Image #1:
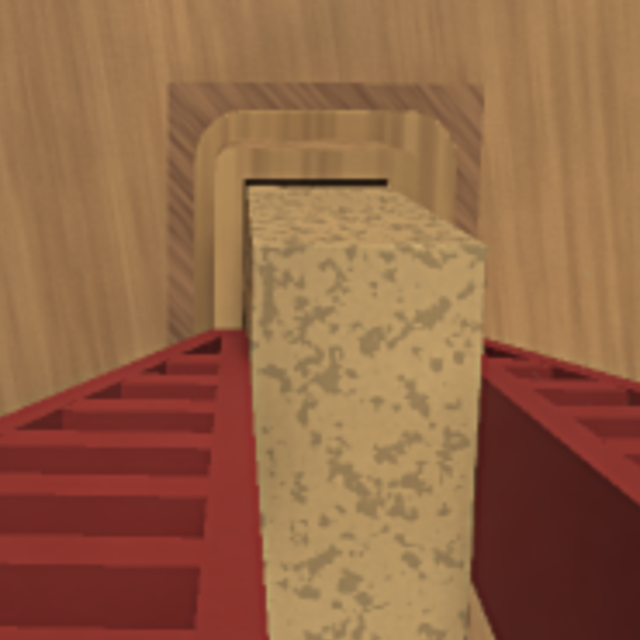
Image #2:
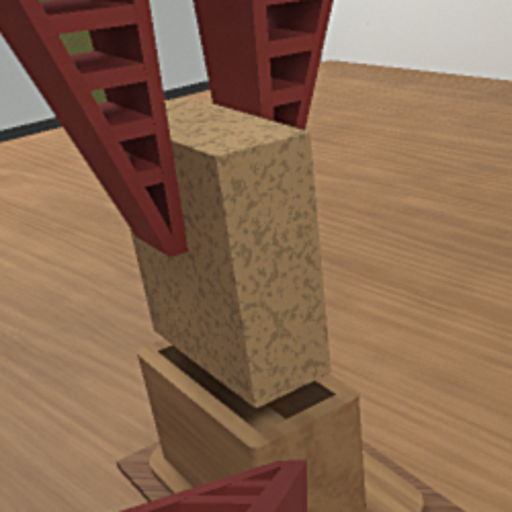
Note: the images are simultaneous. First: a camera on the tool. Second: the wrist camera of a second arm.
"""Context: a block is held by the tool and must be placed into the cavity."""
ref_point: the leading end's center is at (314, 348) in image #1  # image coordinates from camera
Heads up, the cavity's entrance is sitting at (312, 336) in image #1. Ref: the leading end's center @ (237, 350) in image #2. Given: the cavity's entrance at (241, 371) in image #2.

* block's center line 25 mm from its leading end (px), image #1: (328, 395)
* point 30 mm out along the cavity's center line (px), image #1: (328, 390)
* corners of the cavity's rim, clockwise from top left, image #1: (244, 178), (388, 179), (377, 488), (240, 486)
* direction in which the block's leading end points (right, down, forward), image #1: [0.02, -0.15, 0.99]
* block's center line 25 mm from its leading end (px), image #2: (223, 266)
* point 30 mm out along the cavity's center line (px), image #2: (225, 272)
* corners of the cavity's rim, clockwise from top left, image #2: (156, 351), (227, 323), (336, 394), (259, 433)
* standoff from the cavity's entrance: 6.9 mm
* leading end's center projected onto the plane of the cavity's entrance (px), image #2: (241, 372)
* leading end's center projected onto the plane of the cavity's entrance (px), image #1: (311, 337)
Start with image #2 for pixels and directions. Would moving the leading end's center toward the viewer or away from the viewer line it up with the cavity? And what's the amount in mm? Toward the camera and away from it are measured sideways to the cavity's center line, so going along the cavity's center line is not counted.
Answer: 0.2 mm away
